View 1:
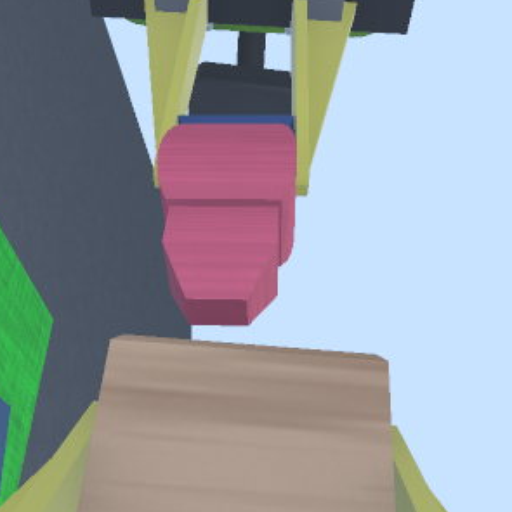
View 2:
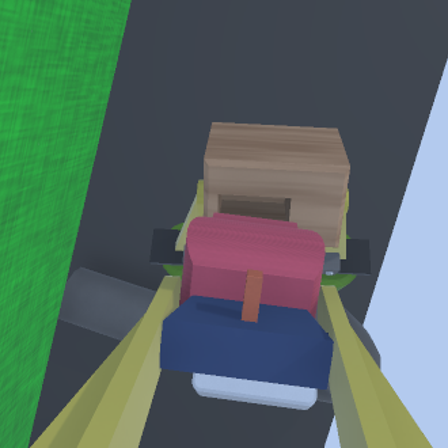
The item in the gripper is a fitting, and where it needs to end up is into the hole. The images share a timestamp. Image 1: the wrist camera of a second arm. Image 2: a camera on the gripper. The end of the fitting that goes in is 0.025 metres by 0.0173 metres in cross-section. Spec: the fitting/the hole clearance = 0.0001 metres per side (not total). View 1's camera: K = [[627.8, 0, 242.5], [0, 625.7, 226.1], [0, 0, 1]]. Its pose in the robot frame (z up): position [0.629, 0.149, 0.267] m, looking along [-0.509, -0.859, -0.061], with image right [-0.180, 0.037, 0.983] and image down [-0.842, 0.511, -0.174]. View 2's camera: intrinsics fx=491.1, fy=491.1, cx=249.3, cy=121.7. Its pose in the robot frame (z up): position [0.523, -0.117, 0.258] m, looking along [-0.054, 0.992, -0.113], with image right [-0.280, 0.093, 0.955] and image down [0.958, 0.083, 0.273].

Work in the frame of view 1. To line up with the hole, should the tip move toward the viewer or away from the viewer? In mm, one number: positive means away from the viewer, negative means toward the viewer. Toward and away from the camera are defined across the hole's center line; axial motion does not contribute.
-3.1
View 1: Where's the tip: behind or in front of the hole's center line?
behind
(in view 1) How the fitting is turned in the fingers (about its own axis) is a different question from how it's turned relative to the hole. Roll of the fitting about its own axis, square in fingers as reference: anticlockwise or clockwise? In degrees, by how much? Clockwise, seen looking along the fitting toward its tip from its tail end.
clockwise, 4.0°
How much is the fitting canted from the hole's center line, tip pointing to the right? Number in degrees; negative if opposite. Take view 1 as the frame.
0.1
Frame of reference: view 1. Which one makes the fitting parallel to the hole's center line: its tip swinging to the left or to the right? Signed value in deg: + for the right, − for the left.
-0.1
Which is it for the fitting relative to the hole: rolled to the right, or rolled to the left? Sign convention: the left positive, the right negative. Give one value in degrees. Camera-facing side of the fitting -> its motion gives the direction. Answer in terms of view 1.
4.0
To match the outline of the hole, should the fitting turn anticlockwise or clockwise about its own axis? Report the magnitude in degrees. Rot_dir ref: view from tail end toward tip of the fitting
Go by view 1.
anticlockwise, 4.0°
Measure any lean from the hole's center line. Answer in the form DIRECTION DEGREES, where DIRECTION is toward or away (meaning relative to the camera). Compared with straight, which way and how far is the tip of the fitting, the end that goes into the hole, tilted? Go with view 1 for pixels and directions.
toward 15.4
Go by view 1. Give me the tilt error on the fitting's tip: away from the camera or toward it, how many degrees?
Toward the camera, 15.4°
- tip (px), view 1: [217, 312]
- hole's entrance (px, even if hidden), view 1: [212, 360]
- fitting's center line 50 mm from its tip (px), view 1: [232, 166]
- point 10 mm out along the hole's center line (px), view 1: [217, 313]
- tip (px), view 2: [252, 230]
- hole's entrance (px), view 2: [253, 217]
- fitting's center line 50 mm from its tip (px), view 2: [248, 309]
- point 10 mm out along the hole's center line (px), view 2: [252, 234]
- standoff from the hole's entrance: 11.6 mm
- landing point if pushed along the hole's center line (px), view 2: [253, 210]
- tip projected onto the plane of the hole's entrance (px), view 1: [211, 365]
